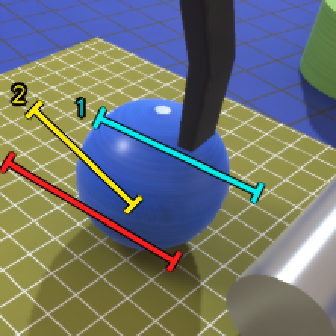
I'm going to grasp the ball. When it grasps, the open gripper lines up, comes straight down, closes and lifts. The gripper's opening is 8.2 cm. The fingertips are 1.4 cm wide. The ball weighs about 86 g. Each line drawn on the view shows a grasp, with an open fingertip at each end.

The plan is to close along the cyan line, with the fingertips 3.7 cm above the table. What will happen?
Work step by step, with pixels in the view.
Open fingertips: (99, 117) and (257, 192)
Way in: clear.
The fingers overlap it by 2.7 cm from their tips.
Width at the pads: 6.0 cm
Once gripped, the pads press on it about 15° from head-on.
Weight: about 86 g
Center of mass: (150, 175), 1.5 cm horizontally from the middle of where it's gripped
The pads can hold that.
Answer: It's held firmly, and lifts cleanly.
